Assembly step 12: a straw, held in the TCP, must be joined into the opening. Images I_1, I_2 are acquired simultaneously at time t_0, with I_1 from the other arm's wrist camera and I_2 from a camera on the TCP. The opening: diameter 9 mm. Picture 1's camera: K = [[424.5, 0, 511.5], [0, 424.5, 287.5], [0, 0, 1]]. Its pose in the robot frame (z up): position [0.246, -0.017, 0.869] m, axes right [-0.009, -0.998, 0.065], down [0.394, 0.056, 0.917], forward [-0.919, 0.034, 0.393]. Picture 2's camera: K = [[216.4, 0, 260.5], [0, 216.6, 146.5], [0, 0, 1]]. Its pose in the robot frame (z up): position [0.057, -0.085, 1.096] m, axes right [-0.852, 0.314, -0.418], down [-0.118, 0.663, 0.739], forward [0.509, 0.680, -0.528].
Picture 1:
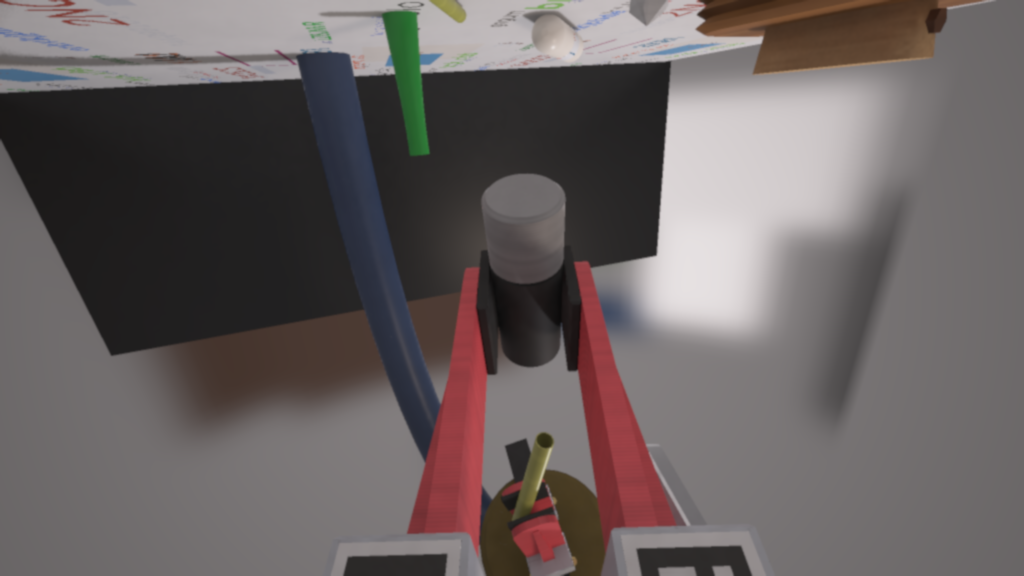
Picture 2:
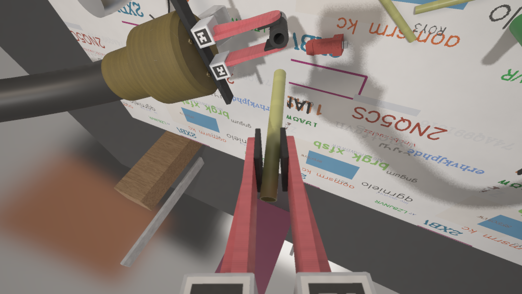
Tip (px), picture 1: [544, 440]
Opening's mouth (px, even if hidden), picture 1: [530, 342]
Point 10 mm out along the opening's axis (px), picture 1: [531, 363]
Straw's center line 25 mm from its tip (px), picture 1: [534, 472]
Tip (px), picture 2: [280, 73]
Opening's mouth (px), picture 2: [278, 38]
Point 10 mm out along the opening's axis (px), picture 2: [279, 43]
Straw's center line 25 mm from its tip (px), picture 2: [277, 105]
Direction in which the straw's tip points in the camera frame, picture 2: [0.11, -0.86, 0.51]
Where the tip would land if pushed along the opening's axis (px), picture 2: [278, 34]
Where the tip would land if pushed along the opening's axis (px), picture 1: [543, 340]
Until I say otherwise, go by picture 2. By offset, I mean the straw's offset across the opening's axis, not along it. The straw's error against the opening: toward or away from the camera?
Toward
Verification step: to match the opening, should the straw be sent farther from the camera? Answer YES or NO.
YES
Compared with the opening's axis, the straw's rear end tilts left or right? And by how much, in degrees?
5 deg left
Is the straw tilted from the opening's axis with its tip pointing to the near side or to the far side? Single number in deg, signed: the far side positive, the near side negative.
-12
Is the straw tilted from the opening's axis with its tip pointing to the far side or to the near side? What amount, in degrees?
12 deg to the near side
